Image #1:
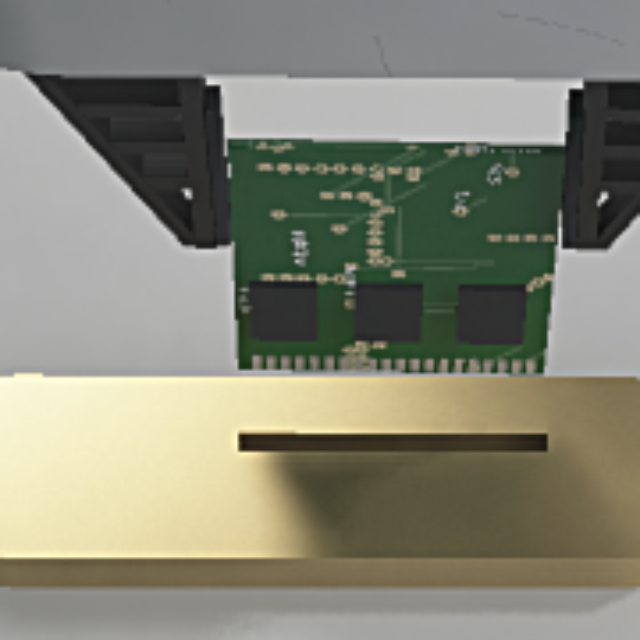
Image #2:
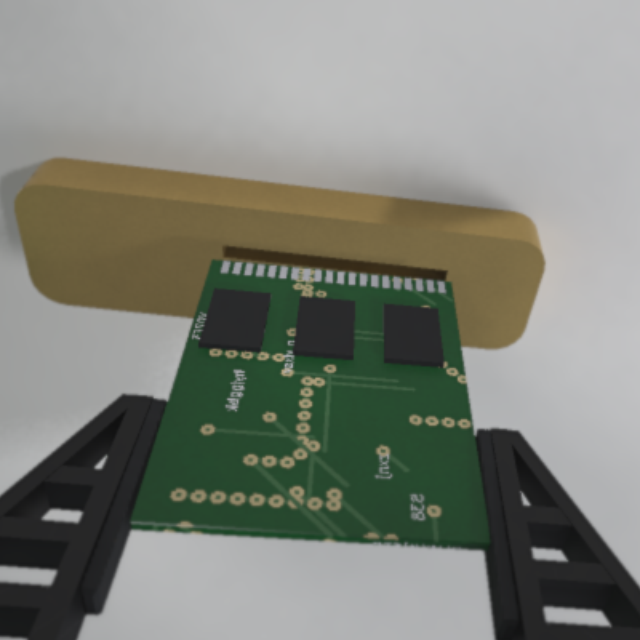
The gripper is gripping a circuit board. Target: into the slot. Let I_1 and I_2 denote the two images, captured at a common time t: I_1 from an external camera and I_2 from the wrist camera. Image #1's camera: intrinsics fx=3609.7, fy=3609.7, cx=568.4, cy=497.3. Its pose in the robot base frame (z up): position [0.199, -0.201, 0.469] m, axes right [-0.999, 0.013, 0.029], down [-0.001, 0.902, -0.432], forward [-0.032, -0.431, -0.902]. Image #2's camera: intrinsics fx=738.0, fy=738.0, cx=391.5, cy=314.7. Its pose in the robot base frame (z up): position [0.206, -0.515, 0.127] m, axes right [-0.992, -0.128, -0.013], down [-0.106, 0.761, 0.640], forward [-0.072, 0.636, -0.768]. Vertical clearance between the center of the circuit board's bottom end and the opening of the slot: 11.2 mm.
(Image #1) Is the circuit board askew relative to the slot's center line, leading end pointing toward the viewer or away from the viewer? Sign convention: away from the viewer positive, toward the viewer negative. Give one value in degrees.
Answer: -3
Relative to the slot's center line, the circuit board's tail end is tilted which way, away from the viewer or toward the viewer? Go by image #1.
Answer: away
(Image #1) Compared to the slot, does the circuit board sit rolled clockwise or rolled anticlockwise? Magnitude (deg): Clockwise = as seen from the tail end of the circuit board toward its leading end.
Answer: 0 degrees
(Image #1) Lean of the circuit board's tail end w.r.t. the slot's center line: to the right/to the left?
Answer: right
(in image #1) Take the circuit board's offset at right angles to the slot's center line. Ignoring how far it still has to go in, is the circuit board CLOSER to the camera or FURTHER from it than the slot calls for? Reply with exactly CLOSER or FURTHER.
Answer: FURTHER
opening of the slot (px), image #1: (393, 442)
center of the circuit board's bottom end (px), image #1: (391, 368)
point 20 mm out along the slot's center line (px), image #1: (390, 376)
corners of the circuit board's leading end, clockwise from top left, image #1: (239, 360), (541, 365), (542, 375), (239, 370)
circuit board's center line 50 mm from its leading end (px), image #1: (397, 170)
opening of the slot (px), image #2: (335, 263)
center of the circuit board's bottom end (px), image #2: (333, 273)
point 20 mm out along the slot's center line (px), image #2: (327, 331)
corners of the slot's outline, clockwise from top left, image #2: (222, 245), (447, 270), (445, 282), (222, 257)
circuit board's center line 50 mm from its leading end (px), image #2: (317, 499)
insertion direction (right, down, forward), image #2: [0.01, -0.64, 0.77]
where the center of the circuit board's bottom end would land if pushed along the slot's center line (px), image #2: (337, 238)
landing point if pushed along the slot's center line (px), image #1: (392, 404)
